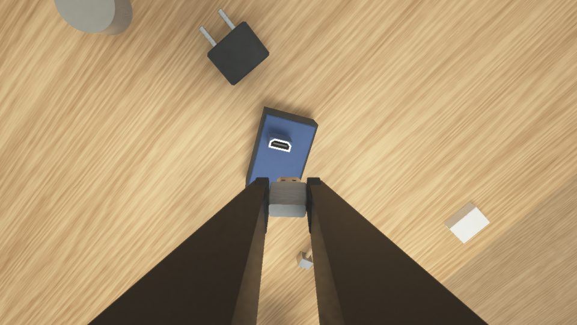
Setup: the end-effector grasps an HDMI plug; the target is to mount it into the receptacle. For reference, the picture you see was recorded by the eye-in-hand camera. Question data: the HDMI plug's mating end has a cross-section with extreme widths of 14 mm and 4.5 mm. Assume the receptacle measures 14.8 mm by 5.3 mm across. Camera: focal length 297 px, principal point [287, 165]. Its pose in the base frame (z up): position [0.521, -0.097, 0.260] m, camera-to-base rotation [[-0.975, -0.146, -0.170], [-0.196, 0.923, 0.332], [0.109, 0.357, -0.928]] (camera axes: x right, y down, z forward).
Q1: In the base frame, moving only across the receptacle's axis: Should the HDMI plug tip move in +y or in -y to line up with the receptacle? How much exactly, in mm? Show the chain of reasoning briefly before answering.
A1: Move right ≈ 0.9 mm, along [-0.90, -0.44, 0.00]
Move away from the camera ≈ -3.8 mm, along [-0.44, 0.90, 0.00]
y: 0.9 × -0.44 + -3.8 × 0.9 = -3.8 mm
So: -y, 3.8 mm
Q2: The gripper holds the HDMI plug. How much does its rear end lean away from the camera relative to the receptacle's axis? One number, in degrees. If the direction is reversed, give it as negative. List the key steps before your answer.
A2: Leading end at [288, 179]
30 mm back along its center line: [287, 209]
If it were straight, that would be at [295, 203]
The difference has a component of 3.9 px away from the camera
At about 1.74 px/mm, that's 3.9 / 1.74 = 2.2 mm
Its rear end leans asin(2.2 / 30) = 4° that way, so its leading end points toward the camera
So: 4
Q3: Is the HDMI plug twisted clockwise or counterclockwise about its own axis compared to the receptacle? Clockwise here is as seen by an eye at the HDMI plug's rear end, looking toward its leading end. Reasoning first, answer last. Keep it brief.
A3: Across its leading end, its midline runs from [277, 179] to [300, 180]
Matched to the receptacle, that would run from [277, 176] to [300, 182]
So it's rolled about 16° counterclockwise
So: Counterclockwise
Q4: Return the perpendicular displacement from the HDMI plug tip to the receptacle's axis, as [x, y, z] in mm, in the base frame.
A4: [0.8, -3.8, 0.0]
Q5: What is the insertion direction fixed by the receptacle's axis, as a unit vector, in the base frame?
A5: [0.00, 0.00, -1.00]
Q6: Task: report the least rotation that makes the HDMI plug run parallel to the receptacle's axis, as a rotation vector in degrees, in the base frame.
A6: [8, -7, 0]
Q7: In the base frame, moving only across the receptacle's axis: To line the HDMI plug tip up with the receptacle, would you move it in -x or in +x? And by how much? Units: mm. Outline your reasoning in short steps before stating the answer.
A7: Move right ≈ 0.9 mm, along [-0.90, -0.44, 0.00]
Move away from the camera ≈ -3.8 mm, along [-0.44, 0.90, 0.00]
x: 0.9 × -0.9 + -3.8 × -0.44 = 0.9 mm
So: +x, 0.9 mm
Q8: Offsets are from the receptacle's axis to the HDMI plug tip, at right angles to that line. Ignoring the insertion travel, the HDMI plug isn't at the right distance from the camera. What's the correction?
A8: Bring it closer to the camera.
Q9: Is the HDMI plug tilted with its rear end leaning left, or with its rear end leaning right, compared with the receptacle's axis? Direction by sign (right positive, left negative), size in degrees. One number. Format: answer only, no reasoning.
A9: -9
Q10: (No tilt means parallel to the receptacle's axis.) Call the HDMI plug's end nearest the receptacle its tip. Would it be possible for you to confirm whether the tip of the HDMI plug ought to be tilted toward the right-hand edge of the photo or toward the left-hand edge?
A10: It ought to be tilted toward the left-hand edge.
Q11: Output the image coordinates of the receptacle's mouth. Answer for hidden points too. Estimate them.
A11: [280, 145]
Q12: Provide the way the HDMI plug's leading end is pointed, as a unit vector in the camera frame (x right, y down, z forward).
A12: [0.03, -0.46, 0.89]
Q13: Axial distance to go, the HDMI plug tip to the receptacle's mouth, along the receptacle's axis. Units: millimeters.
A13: Unclear from this far: roughly 40 to 64 mm. A closer look would settle it.
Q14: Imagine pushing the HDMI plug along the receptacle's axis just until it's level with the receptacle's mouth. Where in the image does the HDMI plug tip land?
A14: [280, 149]
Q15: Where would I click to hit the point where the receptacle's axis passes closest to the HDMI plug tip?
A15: [288, 173]
